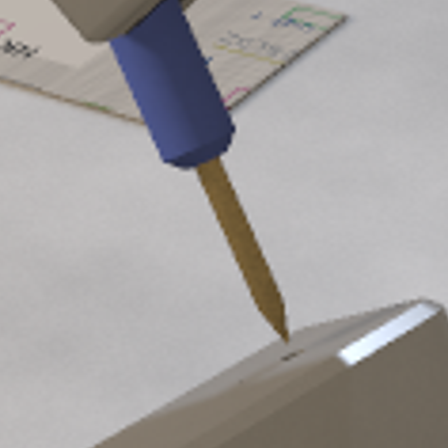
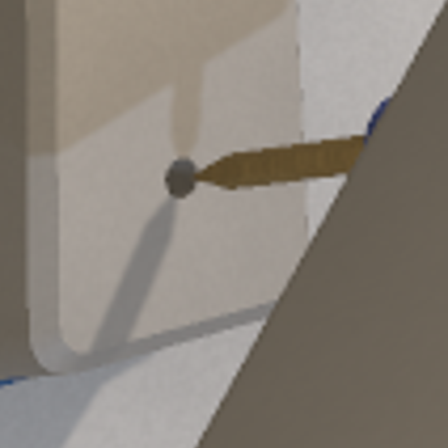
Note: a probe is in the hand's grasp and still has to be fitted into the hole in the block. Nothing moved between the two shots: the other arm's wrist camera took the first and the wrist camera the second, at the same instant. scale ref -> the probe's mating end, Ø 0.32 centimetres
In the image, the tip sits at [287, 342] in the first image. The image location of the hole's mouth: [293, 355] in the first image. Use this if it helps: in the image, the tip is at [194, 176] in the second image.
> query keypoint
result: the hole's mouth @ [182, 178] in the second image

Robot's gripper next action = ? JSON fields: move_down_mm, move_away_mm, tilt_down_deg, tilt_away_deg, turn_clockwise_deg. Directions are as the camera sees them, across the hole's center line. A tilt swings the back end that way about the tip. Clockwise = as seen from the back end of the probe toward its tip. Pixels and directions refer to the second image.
{"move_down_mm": 0.0, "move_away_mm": 0.0, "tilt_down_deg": 0, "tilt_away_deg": 0, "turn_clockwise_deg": 0}
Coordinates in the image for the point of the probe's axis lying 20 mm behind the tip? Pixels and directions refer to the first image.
[218, 188]
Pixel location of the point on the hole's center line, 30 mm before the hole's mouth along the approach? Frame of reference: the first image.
[189, 123]
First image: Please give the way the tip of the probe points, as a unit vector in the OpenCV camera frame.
[0.41, 0.91, 0.08]
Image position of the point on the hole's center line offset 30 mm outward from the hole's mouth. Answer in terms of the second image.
[429, 144]
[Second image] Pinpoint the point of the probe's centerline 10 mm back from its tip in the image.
[273, 165]
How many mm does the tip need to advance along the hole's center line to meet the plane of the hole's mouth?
1.6 mm
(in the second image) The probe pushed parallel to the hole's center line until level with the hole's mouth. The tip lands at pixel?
[182, 178]
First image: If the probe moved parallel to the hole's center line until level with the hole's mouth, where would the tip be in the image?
[293, 355]
